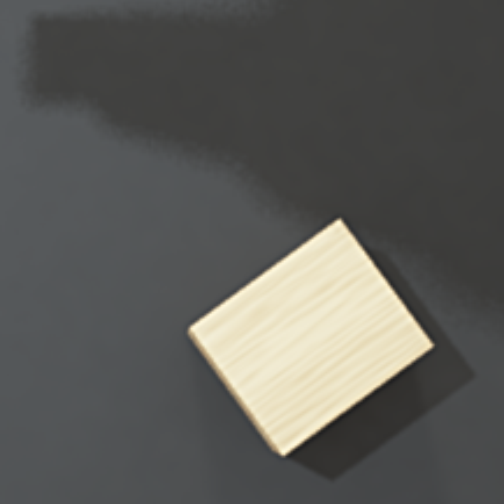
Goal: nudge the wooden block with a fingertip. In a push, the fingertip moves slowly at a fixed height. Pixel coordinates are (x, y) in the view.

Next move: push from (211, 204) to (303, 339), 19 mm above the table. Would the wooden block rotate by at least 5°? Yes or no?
No
